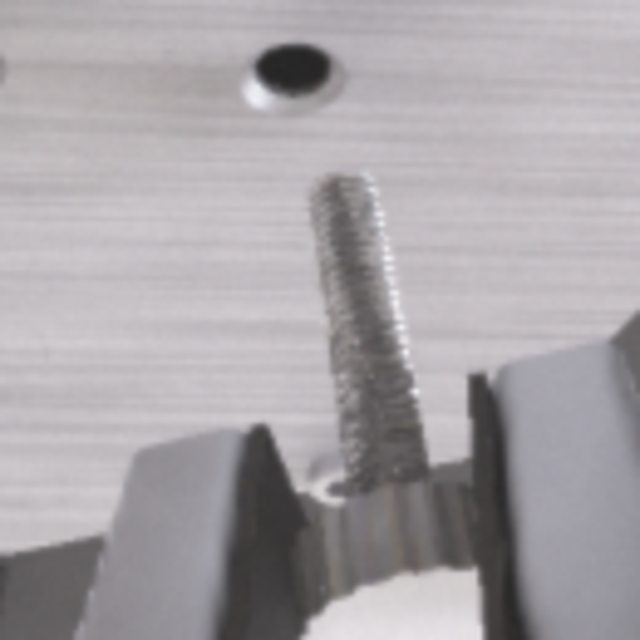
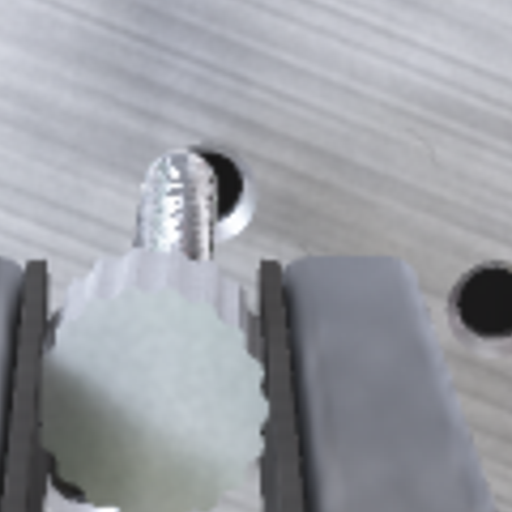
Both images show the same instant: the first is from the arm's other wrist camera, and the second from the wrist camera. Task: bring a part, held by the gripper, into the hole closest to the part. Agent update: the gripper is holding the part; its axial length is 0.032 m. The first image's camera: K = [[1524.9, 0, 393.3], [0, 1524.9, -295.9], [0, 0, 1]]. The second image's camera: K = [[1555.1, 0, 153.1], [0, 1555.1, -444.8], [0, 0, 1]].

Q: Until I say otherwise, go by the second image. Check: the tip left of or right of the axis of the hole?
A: Left
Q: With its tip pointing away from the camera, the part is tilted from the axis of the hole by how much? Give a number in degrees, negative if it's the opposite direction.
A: 4
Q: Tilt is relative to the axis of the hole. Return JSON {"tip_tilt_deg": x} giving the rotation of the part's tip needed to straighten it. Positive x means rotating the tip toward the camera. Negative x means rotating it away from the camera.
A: {"tip_tilt_deg": 4}
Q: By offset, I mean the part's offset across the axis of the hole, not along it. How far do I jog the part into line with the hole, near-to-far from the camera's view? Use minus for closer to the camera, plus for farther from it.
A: +5.0 mm
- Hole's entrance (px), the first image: (292, 79)
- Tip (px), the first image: (342, 190)
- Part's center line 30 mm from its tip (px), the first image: (407, 586)
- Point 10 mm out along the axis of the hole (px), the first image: (294, 179)
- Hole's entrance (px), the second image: (206, 193)
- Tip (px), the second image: (180, 185)
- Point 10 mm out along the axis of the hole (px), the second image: (212, 253)
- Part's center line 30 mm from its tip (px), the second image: (153, 384)
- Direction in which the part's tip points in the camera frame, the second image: [0.07, -0.01, 1.00]
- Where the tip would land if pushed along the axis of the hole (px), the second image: (177, 140)
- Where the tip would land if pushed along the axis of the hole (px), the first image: (338, 108)
